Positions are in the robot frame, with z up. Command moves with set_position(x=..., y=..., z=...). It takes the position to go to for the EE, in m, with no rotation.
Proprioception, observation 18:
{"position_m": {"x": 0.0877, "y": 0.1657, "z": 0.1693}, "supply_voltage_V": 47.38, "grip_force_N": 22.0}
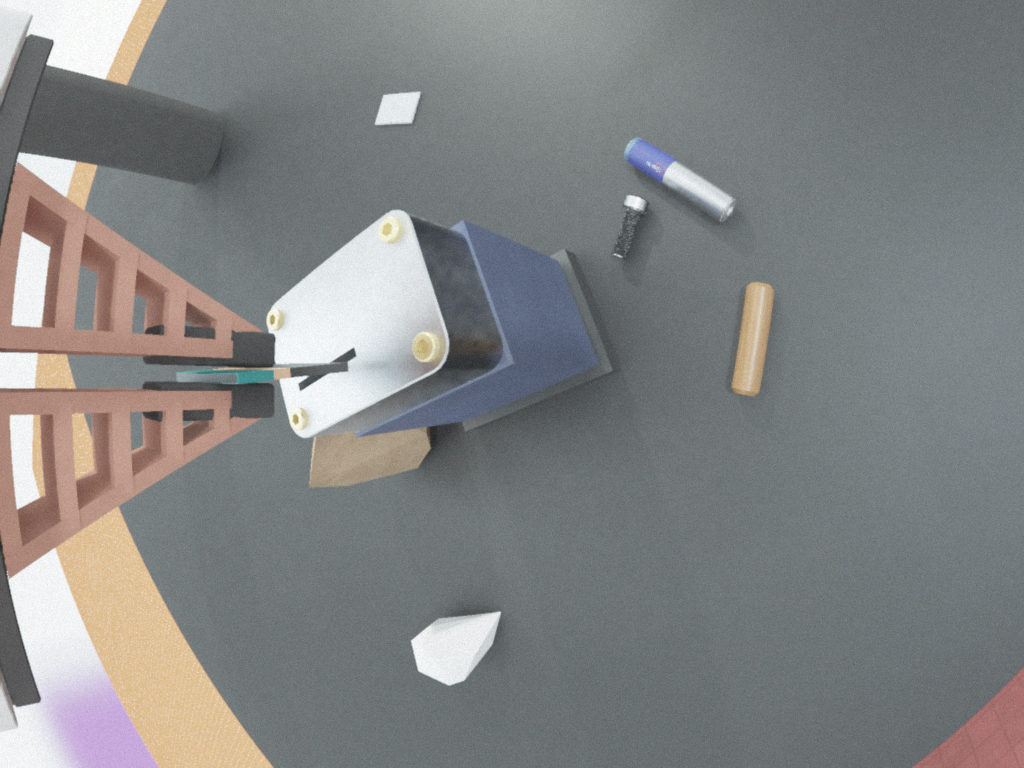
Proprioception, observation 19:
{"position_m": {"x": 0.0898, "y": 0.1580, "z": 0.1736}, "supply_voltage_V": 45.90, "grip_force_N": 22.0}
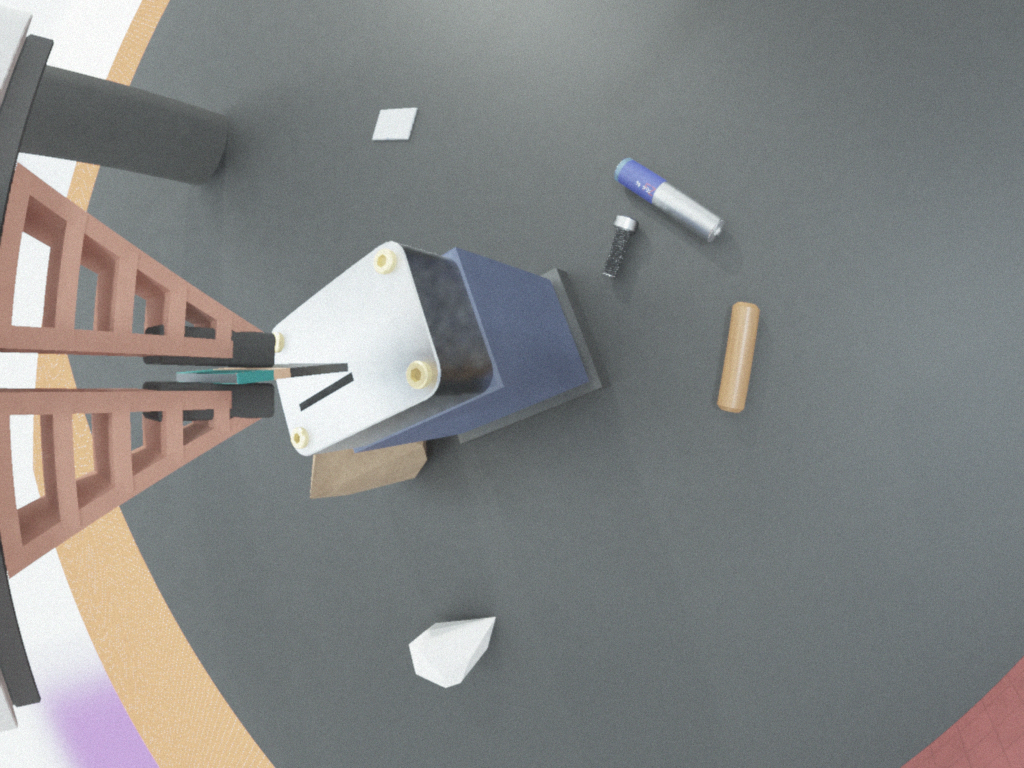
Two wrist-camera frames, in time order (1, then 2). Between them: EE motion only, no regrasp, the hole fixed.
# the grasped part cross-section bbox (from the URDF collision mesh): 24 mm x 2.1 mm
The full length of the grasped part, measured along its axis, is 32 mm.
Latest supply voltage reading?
45.90 V
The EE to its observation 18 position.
set_position(x=0.0877, y=0.1657, z=0.1693)
